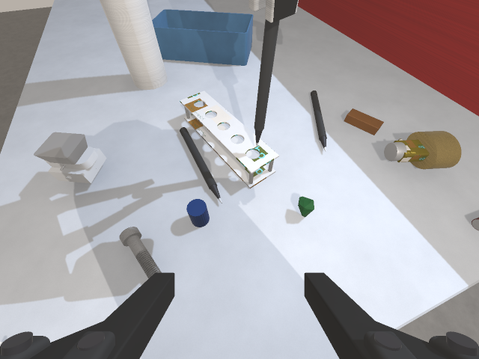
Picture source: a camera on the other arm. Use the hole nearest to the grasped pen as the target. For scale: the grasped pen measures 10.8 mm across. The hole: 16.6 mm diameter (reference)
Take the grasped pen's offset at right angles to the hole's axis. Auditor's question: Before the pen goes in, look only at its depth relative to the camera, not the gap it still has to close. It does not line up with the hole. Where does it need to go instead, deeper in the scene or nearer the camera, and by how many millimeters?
Nearer the camera, 2.7 mm
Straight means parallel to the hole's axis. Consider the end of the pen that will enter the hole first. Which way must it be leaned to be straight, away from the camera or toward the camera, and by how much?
Away from the camera, 8°
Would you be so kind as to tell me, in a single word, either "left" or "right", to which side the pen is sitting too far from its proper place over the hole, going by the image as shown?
right
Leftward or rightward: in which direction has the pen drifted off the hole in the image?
Rightward
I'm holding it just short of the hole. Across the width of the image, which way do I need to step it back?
To the left.
